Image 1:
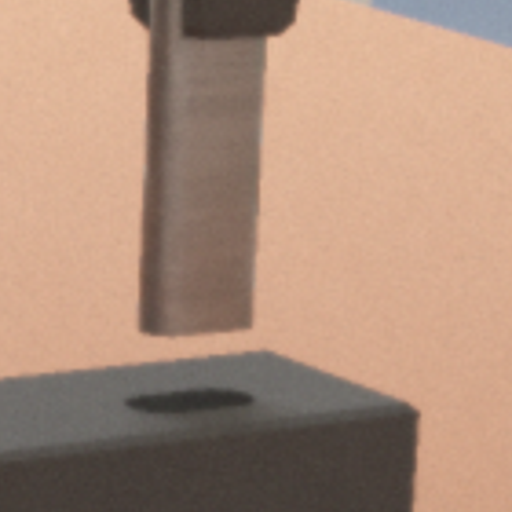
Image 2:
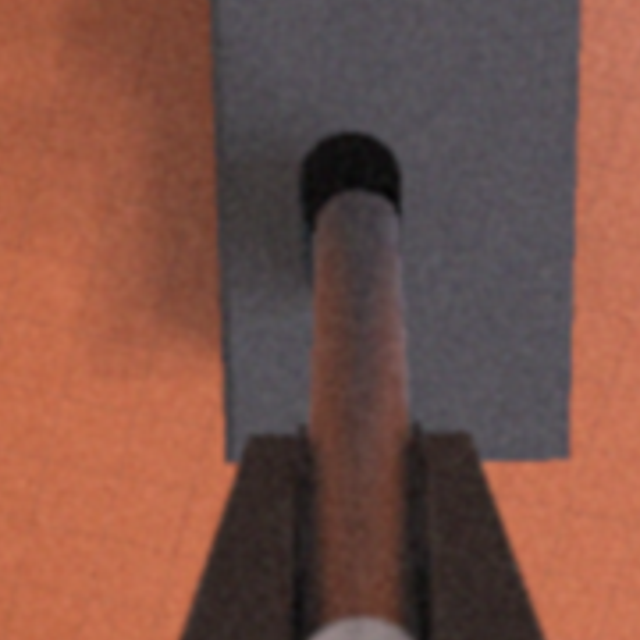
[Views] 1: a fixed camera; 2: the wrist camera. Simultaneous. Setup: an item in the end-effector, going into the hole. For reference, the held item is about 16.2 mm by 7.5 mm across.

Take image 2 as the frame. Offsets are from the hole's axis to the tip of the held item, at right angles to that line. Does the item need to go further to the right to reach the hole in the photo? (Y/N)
N

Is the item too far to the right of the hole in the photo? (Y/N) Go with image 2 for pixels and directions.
Y

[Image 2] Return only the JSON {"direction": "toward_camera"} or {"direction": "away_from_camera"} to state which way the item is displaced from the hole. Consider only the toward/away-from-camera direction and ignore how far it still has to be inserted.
{"direction": "away_from_camera"}

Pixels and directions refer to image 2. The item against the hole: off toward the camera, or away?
away

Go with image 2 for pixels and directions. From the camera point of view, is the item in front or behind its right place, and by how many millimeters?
Behind, 0.7 mm
